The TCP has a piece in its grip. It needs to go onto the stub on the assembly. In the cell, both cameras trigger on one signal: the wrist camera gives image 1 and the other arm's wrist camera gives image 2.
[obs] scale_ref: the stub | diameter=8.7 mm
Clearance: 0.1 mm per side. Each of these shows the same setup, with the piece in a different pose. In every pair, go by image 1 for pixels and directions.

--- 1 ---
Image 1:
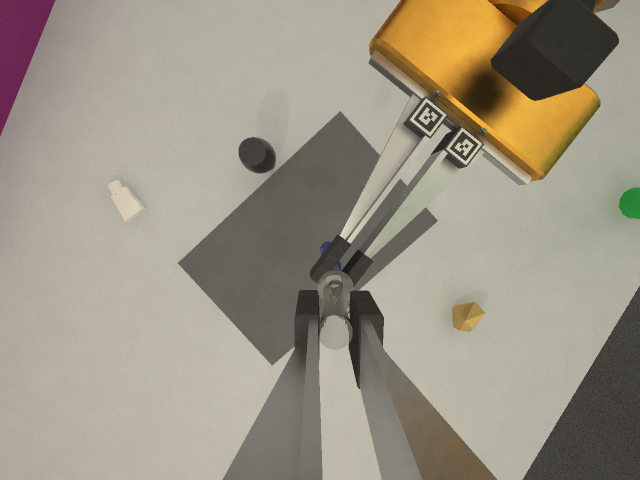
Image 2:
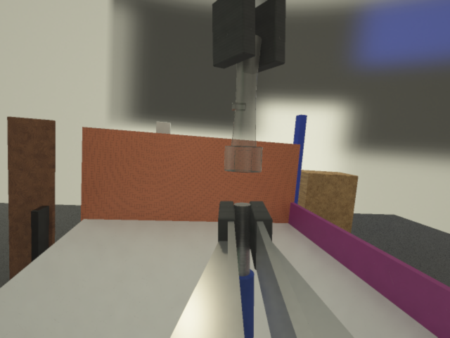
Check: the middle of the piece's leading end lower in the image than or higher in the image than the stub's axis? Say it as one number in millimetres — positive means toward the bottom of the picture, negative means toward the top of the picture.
-0.1
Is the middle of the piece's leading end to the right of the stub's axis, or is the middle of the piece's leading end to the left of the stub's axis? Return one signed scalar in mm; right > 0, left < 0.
0.0
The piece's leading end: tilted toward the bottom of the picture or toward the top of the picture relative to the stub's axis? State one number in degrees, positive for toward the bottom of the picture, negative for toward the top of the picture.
0
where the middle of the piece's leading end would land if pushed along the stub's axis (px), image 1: [333, 280]
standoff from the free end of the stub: 17.5 mm

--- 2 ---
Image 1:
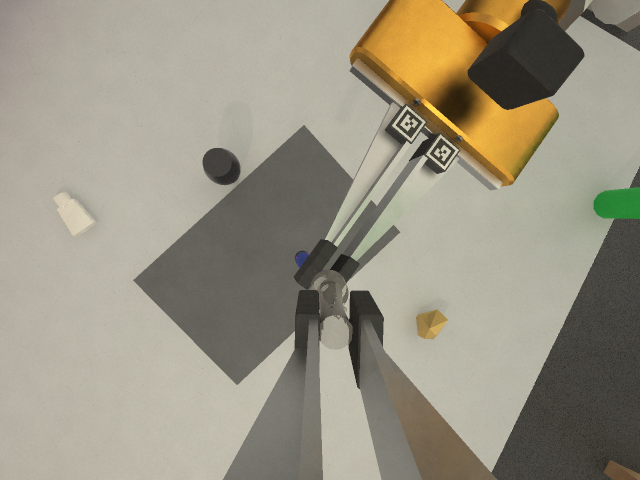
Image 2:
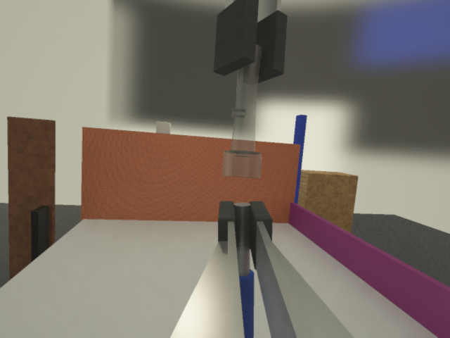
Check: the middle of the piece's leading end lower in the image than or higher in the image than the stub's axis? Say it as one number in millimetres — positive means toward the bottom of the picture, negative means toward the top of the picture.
-1.2
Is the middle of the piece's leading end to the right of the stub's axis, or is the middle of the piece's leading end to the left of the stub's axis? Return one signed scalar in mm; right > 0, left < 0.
1.8
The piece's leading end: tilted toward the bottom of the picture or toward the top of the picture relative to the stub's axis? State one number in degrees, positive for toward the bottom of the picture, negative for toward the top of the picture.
-3
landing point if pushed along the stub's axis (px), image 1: [324, 282]
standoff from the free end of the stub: 14.5 mm

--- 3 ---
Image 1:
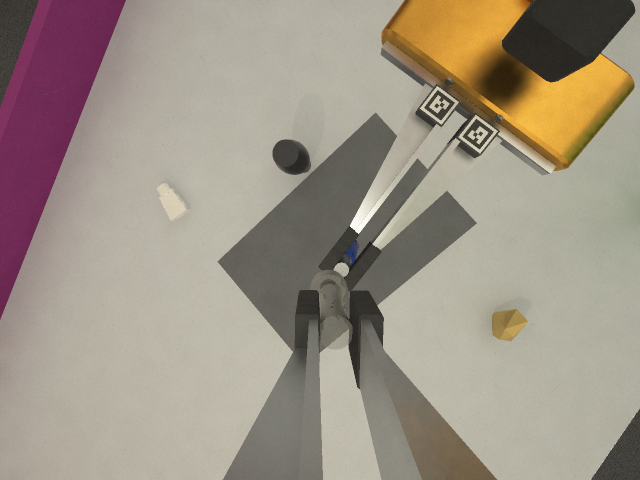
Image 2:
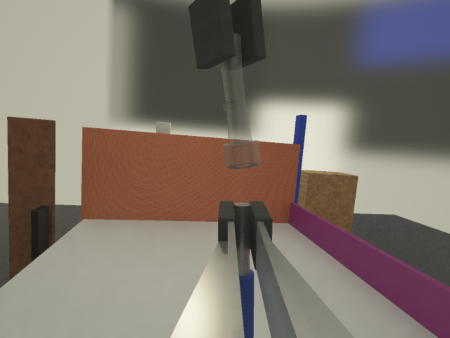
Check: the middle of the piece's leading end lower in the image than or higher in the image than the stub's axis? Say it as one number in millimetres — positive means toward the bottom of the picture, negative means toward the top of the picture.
5.9
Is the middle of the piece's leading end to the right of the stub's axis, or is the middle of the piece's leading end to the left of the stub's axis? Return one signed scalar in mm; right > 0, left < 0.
-5.6
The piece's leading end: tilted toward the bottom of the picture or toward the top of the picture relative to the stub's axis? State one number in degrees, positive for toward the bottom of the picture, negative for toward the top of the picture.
-1
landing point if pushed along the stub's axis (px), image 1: [331, 279]
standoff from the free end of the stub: 19.7 mm
